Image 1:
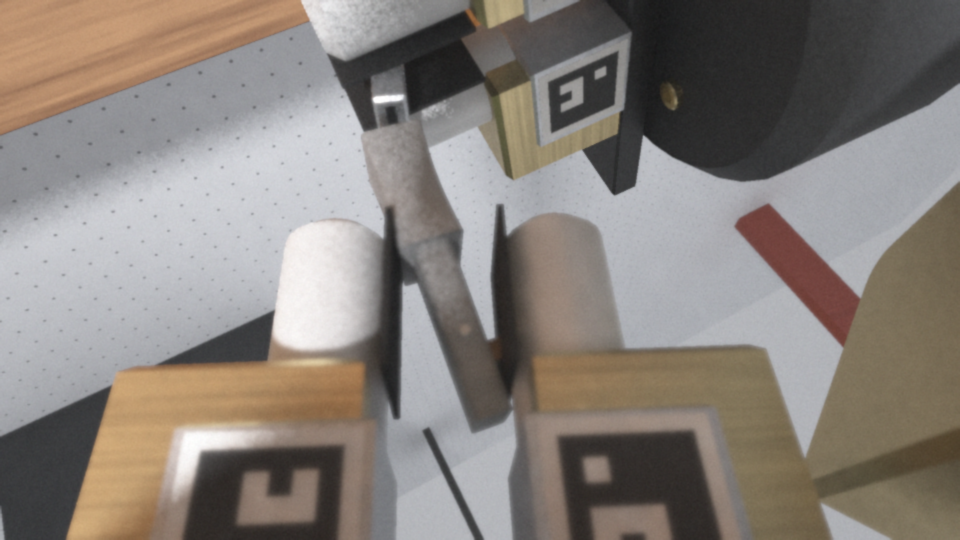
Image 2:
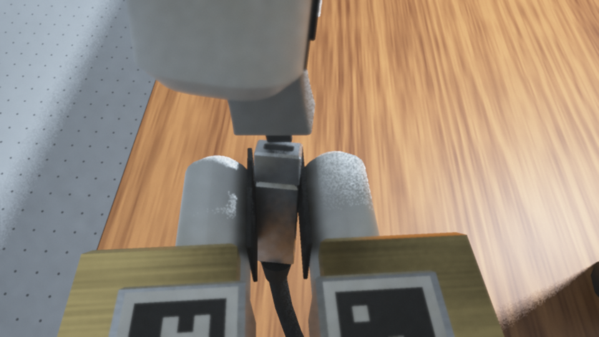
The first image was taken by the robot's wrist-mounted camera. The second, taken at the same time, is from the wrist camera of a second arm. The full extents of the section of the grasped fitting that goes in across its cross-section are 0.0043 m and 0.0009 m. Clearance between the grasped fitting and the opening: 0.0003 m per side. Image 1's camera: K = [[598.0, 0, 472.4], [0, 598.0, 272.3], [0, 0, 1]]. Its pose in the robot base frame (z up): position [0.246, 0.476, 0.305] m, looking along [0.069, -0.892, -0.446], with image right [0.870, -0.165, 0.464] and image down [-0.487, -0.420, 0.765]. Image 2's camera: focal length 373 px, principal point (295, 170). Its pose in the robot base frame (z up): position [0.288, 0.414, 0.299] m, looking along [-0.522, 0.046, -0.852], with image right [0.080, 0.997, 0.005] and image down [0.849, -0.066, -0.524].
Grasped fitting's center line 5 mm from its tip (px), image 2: (275, 118)
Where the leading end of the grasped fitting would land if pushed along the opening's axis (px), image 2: (279, 142)
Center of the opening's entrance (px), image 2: (278, 147)
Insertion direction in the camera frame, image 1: [-0.13, -0.86, 0.50]
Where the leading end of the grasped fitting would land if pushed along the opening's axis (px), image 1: (382, 121)
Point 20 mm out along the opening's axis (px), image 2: (281, 25)
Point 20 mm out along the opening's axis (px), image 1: (402, 241)
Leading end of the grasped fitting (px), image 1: (382, 123)

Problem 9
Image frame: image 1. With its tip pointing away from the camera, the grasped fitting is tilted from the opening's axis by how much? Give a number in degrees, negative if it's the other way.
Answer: -7
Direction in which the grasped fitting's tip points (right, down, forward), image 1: [-0.34, -0.87, 0.35]

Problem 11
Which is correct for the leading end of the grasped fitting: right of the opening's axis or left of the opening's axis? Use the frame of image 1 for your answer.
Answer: Left

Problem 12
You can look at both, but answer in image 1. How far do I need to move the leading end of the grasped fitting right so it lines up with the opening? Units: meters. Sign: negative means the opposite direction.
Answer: 0.0013
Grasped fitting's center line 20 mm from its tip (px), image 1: (428, 250)

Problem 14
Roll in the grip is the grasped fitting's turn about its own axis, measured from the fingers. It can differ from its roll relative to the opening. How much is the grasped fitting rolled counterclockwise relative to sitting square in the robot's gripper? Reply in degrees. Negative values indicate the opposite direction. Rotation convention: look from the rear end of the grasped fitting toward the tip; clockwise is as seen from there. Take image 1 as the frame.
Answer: -2

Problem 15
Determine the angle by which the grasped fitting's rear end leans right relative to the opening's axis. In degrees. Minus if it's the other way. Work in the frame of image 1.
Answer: 13

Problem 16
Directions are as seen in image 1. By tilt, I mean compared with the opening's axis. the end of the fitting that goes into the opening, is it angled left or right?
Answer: left
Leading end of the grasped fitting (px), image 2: (279, 140)
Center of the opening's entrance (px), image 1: (392, 120)
